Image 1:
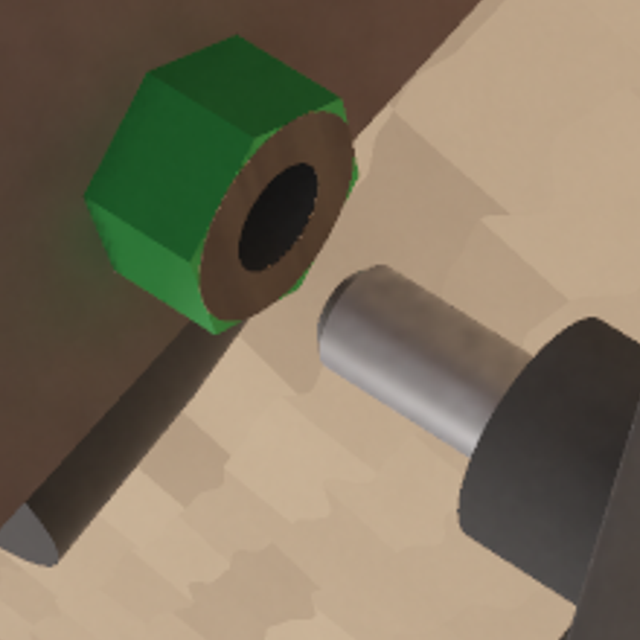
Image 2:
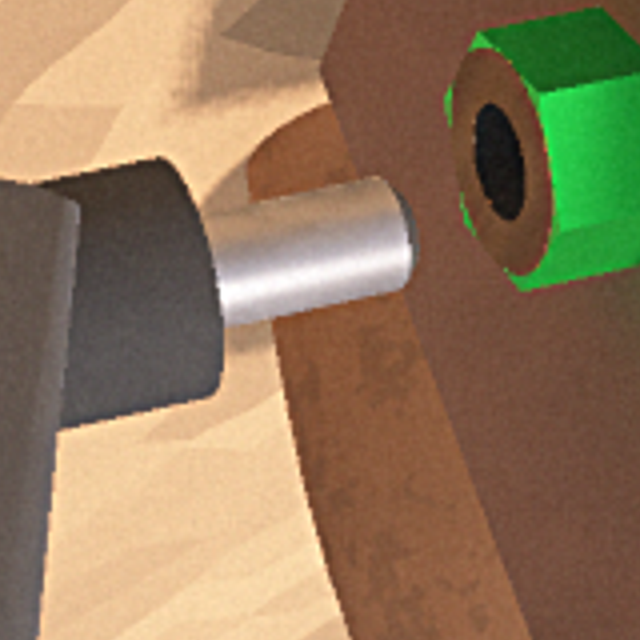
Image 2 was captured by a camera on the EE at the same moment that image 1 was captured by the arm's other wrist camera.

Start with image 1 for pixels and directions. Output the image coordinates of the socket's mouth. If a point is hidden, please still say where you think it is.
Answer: (278, 217)

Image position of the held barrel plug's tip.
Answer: (343, 307)

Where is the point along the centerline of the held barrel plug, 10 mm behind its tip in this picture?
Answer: (517, 417)

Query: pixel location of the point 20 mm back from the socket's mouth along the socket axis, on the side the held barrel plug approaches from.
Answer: (624, 433)

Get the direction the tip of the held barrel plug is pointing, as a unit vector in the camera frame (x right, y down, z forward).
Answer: [-0.83, -0.52, 0.19]

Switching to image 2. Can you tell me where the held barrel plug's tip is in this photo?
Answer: (402, 229)

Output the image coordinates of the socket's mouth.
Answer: (499, 162)

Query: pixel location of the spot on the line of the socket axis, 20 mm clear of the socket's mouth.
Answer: (102, 247)

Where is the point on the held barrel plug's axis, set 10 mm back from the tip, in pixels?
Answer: (202, 273)

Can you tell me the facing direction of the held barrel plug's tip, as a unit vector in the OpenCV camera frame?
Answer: [0.97, -0.21, 0.13]

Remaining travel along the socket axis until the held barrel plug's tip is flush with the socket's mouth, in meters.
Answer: 0.0057 m

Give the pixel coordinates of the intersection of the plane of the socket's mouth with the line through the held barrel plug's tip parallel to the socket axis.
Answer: (514, 205)

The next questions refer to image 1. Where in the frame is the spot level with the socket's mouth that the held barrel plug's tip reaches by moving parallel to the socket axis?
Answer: (246, 247)

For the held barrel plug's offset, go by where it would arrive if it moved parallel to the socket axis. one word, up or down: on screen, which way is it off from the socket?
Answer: down

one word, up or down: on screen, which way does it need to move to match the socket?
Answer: up

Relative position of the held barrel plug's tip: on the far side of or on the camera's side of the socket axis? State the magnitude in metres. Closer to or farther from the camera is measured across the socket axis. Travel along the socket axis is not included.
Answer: 0.0011 m to the camera's side

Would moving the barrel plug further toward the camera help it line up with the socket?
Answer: No

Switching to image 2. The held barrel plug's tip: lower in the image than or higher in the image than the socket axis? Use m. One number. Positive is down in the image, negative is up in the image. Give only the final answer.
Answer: 0.0022

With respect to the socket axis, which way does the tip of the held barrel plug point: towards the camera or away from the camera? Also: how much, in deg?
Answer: 0°
